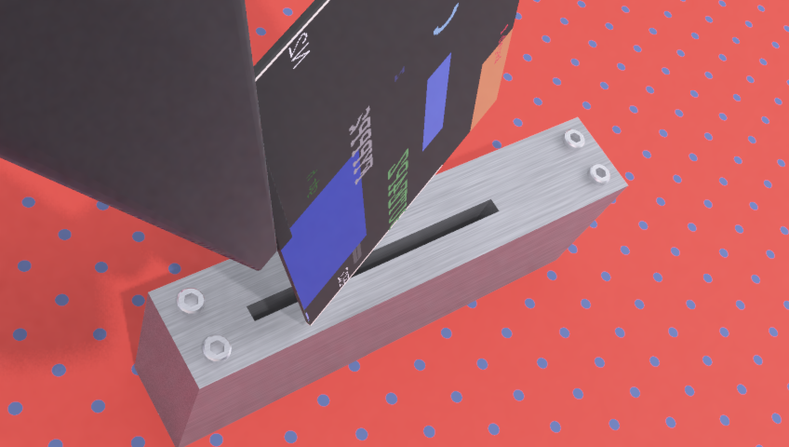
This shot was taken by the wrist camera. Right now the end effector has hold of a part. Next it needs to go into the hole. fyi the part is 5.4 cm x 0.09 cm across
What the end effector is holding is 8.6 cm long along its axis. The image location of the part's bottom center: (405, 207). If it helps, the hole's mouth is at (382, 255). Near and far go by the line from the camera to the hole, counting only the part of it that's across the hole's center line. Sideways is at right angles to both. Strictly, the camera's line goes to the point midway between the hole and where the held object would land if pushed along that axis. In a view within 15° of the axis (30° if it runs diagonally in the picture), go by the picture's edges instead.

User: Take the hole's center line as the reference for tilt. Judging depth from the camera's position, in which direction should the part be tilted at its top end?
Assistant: Away from the camera's position
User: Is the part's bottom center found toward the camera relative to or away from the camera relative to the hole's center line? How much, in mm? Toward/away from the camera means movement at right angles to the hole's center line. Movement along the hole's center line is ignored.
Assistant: Away, 3.2 mm
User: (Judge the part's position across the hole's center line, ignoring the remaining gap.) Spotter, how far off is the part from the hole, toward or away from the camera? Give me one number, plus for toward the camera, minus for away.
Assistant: -3.2 mm
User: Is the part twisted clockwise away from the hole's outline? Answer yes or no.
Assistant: No
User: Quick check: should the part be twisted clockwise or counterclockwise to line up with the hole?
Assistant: clockwise
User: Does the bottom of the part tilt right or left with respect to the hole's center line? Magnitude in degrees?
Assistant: Right, 9 degrees
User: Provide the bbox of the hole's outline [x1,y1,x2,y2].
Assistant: [246, 198, 499, 321]
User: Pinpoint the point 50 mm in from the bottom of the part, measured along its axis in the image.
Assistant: (409, 77)
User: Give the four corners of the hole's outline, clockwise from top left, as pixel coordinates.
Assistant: (246, 306), (491, 198), (499, 211), (254, 321)
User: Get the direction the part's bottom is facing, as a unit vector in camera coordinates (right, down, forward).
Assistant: [0.00, 0.32, 0.95]
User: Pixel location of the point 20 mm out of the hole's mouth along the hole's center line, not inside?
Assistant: (415, 202)
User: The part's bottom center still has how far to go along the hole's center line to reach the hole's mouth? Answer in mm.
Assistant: 12.7 mm
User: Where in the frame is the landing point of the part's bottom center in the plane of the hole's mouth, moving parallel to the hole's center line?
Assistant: (385, 240)
